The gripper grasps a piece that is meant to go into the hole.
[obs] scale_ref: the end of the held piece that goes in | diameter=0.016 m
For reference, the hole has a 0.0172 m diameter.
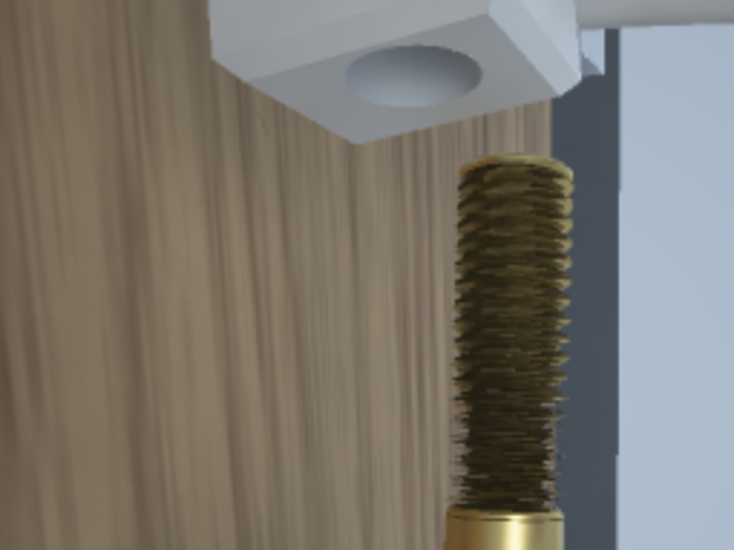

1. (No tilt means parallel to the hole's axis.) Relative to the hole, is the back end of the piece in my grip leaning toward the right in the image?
No

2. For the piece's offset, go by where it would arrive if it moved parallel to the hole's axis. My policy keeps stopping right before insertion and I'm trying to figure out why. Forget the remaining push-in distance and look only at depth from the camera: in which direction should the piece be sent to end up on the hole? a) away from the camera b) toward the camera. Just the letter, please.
b

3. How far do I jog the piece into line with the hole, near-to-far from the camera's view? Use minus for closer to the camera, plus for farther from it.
-8.6 mm

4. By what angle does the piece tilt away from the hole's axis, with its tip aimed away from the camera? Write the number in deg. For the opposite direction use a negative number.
0.8

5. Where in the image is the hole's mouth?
(413, 78)

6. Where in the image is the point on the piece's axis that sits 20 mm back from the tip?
(511, 320)

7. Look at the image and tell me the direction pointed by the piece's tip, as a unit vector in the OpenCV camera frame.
[0.03, -1.00, 0.06]

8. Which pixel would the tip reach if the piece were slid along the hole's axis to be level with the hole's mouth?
(510, 100)

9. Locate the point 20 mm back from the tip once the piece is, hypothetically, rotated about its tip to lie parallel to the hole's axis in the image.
(528, 320)
